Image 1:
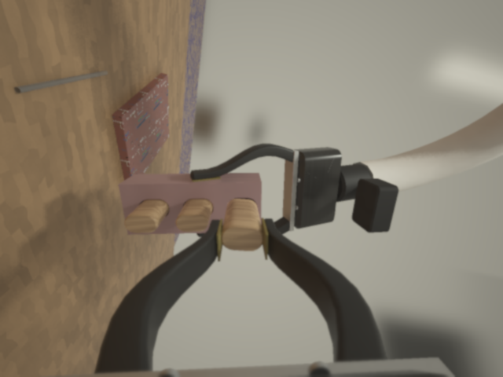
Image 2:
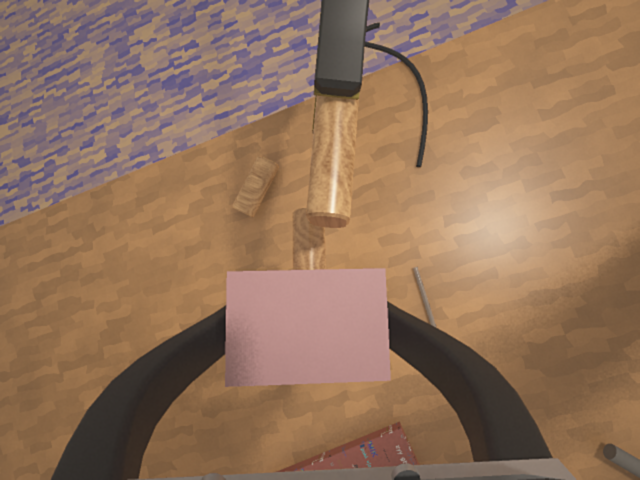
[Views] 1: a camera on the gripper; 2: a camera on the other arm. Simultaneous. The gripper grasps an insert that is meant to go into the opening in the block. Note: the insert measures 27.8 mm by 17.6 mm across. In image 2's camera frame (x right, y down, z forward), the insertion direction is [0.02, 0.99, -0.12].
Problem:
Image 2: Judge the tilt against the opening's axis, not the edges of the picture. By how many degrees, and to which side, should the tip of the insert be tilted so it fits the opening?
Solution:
6° to the right
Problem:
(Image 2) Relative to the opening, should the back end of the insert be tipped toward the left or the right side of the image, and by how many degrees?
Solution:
Toward the left side, 6 degrees
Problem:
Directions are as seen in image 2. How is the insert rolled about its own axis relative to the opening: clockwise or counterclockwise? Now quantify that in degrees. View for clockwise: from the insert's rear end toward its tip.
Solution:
6° clockwise
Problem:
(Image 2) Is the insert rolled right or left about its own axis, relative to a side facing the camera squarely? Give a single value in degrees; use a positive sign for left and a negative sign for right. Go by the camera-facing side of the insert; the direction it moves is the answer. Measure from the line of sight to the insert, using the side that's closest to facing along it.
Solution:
3
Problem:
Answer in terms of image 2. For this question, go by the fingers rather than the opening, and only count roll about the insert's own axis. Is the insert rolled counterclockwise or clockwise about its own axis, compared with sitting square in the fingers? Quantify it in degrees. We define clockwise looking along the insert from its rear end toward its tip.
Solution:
6° clockwise
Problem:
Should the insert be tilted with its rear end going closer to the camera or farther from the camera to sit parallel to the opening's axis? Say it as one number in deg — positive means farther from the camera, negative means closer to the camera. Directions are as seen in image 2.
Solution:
0
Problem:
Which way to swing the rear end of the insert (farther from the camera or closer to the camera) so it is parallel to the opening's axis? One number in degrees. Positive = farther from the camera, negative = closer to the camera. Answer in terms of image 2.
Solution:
0
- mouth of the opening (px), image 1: (242, 207)
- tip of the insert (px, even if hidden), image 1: (241, 208)
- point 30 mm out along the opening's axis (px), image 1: (242, 220)
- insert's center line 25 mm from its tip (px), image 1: (242, 217)
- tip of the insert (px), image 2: (327, 222)
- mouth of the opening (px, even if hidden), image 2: (310, 271)
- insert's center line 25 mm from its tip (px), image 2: (332, 164)
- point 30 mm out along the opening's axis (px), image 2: (308, 198)
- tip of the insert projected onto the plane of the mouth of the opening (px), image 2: (329, 270)
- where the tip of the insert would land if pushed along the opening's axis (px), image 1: (241, 200)
